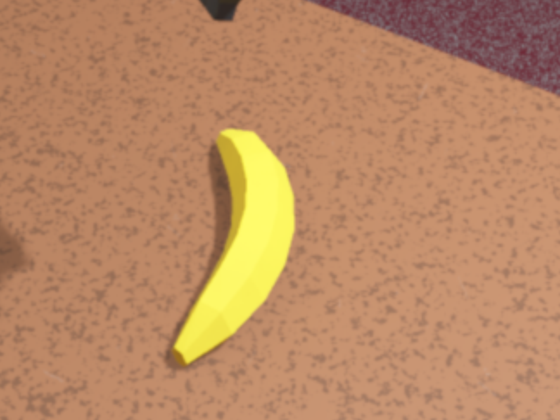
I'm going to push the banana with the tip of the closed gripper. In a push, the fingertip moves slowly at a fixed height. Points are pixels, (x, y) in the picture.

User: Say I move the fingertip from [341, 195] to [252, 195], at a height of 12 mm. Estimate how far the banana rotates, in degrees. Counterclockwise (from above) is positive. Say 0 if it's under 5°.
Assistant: 18
